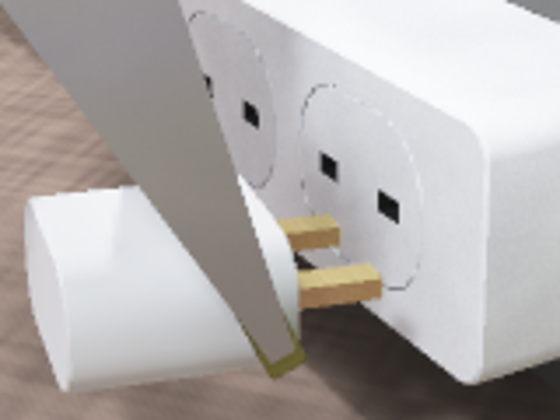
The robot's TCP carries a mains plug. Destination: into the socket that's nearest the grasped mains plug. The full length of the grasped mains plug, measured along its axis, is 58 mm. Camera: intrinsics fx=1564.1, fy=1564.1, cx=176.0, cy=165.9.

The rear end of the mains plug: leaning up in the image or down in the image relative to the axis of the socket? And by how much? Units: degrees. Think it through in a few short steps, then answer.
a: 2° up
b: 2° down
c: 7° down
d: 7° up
Tip at (356, 254)
50 mm back along its center line: (91, 287)
If it were straight, that would be at (108, 321)
The difference has a component of 36.9 px up in the image
At about 5.73 px/mm, that's 36.9 / 5.73 = 6.4 mm
Its rear end leans asin(6.4 / 50) = 7° that way, so its tip points down in the image
So: d
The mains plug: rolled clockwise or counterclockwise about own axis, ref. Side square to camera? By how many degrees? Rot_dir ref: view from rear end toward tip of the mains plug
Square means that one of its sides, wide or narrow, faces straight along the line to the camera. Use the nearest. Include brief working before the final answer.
Across its tip, its midline runs from (356, 263) to (356, 244)
Square to the camera, that would run from (357, 265) to (355, 243)
So it's rolled about 28° clockwise
So: clockwise, 28°
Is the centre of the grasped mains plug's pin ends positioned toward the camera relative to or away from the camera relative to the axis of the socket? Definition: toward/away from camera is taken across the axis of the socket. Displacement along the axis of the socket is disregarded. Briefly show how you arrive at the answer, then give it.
Tip at (356, 254), socket at (357, 186)
Gap along the axis ≈ 10.0 mm
Pushed straight in, it lands at (402, 241)
Its miss has a component of 28.6 px toward the camera
Scale that way ≈ 2.56 px/mm
Offset = 28.6 / 2.56 = 11.2 mm
So: toward
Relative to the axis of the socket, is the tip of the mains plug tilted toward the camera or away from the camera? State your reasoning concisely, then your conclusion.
If it were straight, the mains plug would be seen about 62° from end-on
It's seen about 71° from end-on
Its rear end leans 71 - 62 = 9° away from the camera, so its tip points toward the camera
So: toward
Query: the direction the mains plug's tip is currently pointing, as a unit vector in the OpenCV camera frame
[0.97, -0.10, 0.23]
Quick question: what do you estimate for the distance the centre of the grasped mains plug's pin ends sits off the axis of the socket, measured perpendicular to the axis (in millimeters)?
16.7 mm
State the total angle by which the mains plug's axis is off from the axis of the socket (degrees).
11°
